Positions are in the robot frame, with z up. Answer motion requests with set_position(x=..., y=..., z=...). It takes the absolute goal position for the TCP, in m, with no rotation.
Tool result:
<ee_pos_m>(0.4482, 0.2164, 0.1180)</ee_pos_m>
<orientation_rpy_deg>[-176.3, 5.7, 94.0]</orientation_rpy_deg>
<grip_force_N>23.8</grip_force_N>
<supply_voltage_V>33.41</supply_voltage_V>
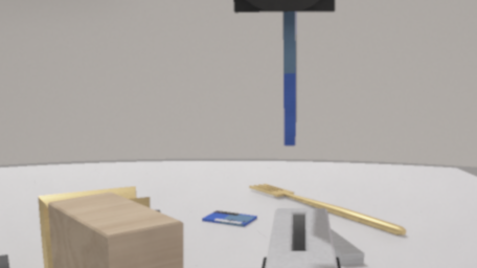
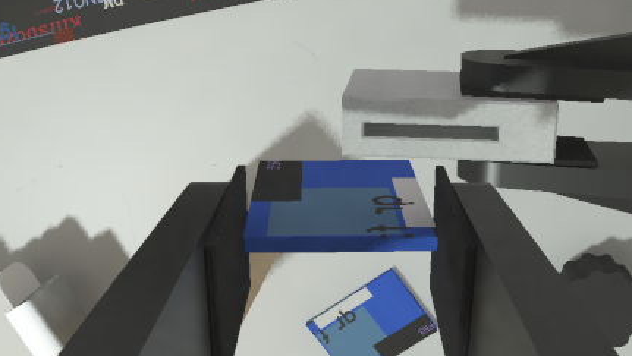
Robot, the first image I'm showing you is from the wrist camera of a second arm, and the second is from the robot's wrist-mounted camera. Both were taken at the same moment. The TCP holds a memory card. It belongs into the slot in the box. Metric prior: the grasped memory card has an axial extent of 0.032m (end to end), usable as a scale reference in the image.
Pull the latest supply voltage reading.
33.41 V
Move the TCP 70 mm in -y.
set_position(x=0.4482, y=0.1464, z=0.1180)
